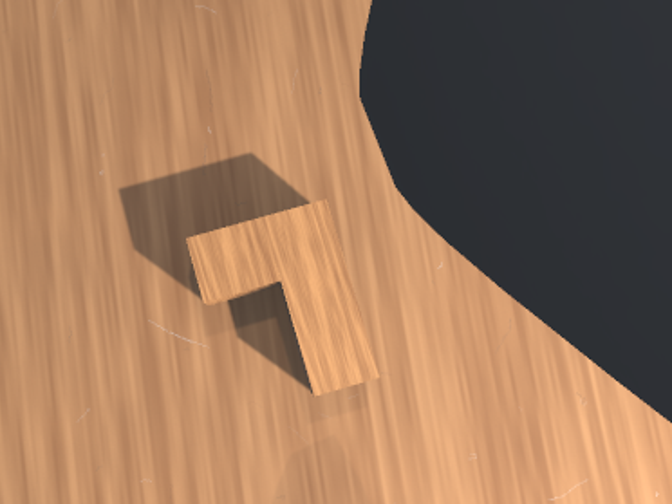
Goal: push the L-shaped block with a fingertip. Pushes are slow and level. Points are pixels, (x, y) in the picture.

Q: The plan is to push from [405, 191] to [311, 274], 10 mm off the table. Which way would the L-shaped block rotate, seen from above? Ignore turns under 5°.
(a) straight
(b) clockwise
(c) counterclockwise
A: a
